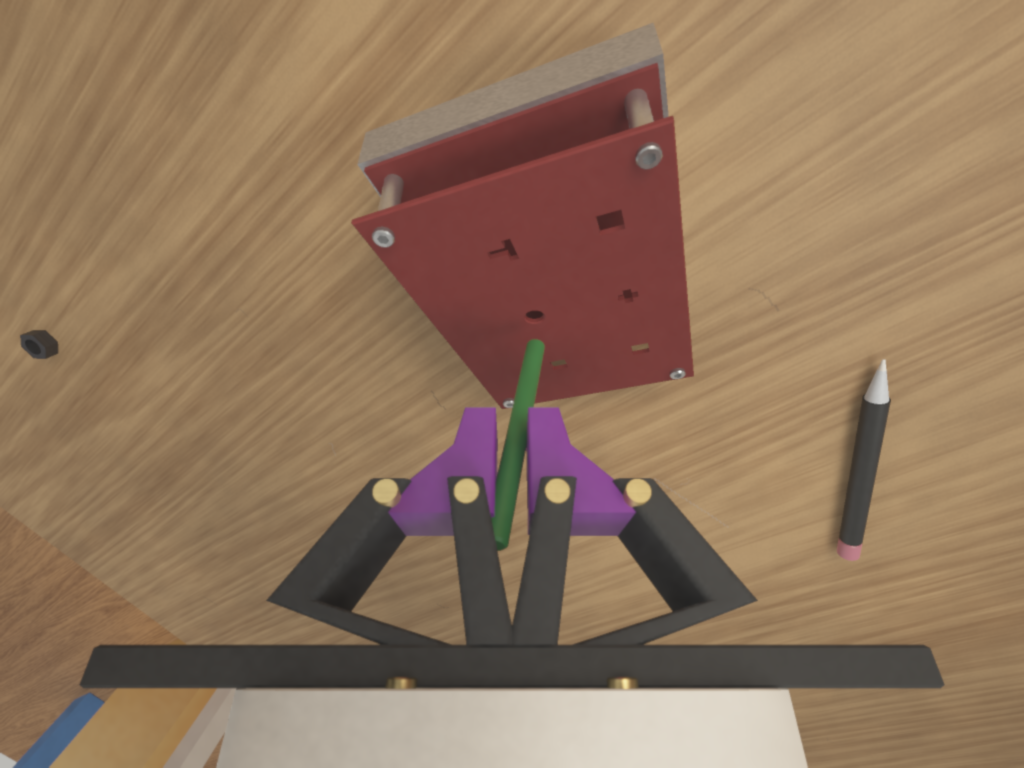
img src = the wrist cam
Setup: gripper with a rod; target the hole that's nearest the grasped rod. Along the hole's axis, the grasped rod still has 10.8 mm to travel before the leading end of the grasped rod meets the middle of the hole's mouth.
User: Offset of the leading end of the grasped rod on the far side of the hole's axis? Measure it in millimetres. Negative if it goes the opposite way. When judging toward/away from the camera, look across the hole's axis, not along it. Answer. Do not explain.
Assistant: -1.0
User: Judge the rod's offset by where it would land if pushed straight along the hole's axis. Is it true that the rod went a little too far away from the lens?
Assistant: No
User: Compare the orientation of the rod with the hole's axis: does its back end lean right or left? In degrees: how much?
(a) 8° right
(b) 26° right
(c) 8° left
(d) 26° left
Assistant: c
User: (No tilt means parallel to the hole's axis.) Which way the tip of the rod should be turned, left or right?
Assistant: It should be turned to the left.
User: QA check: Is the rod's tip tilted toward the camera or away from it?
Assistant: The tip is tilted 17° away from the camera.
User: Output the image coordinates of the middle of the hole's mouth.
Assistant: (534, 317)
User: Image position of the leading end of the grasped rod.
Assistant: (535, 345)
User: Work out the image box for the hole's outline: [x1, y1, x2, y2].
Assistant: [525, 311, 544, 323]
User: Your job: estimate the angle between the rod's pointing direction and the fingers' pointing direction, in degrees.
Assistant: 19°
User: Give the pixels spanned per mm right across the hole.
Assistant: 3.4
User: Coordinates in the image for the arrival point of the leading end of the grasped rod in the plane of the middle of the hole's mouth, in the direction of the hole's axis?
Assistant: (534, 315)
